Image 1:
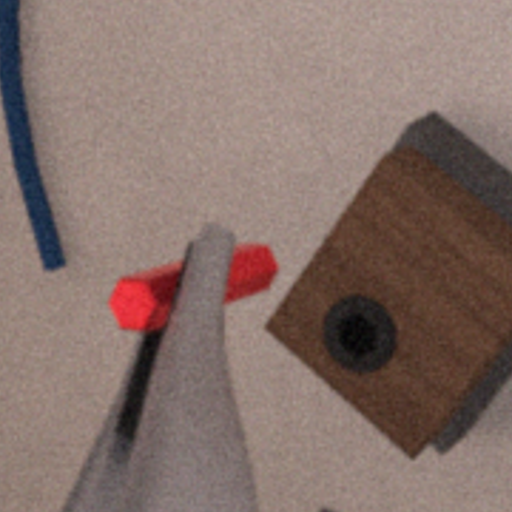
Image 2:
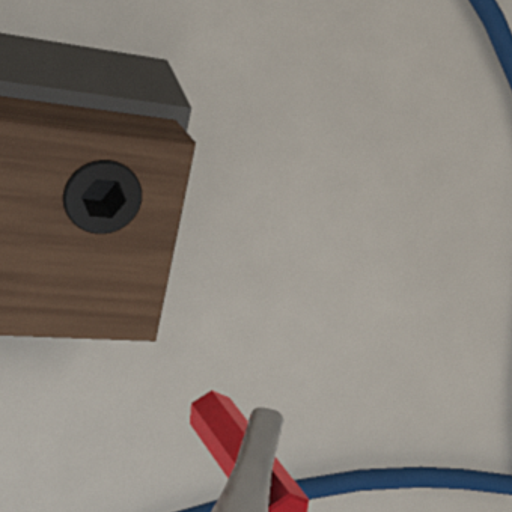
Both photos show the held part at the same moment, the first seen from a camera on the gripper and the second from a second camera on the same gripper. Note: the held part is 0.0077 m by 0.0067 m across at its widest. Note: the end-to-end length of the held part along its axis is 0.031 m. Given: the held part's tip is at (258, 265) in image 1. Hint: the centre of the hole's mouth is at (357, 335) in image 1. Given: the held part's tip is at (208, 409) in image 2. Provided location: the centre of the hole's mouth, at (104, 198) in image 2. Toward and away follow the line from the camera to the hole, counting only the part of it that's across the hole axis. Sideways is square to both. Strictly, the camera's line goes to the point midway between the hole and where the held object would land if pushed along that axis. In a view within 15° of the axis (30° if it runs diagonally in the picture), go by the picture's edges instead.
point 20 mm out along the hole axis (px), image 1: (309, 365)
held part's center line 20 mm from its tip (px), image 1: (181, 289)
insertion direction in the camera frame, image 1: [0.38, -0.09, 0.92]
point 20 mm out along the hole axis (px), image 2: (131, 241)
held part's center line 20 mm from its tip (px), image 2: (257, 474)
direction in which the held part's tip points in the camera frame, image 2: [-0.50, -0.43, 0.75]
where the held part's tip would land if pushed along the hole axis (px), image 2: (142, 298)
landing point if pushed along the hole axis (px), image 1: (371, 216)

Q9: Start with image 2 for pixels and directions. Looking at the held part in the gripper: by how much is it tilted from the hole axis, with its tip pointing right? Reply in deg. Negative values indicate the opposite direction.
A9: -3

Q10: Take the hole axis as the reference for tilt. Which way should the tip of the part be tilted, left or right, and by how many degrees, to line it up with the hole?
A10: Right, 3 degrees

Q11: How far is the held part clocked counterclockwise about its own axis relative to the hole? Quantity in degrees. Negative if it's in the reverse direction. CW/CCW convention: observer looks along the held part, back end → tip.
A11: -23

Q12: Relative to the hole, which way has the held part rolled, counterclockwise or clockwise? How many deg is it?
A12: 23 deg clockwise

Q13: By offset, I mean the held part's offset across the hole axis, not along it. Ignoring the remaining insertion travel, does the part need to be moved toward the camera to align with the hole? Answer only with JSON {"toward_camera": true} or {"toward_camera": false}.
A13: {"toward_camera": true}

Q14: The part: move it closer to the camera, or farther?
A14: Closer

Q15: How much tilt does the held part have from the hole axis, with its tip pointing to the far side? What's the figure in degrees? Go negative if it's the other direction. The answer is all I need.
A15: -2

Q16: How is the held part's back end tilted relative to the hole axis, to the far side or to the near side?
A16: far side
